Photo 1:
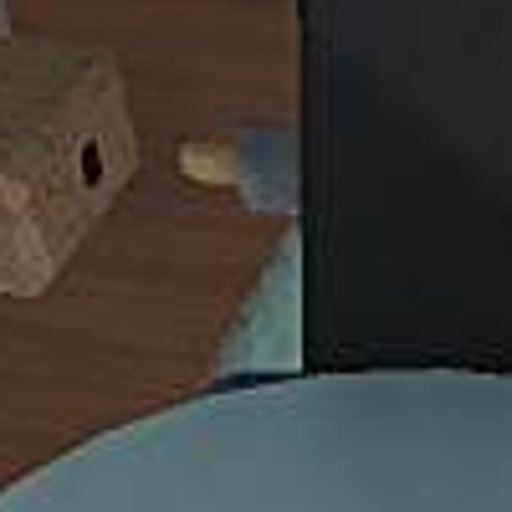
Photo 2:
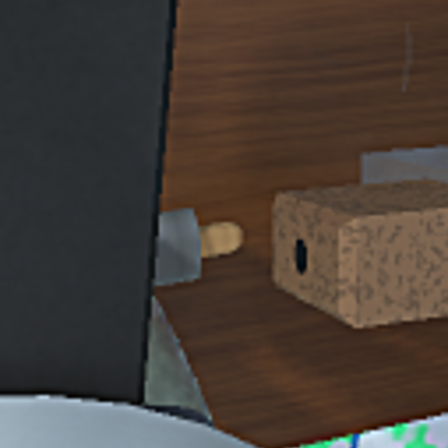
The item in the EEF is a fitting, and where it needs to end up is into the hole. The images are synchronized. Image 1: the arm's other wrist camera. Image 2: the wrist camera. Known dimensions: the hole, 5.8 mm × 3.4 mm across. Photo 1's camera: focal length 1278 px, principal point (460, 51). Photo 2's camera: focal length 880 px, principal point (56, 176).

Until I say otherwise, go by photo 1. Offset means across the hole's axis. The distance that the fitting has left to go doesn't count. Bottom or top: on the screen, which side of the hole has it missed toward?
top
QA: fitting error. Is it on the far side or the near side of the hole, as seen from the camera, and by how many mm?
Far side, 7 mm
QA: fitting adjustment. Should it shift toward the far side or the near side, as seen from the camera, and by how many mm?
Near side, 7 mm
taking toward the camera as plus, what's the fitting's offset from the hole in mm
-7 mm
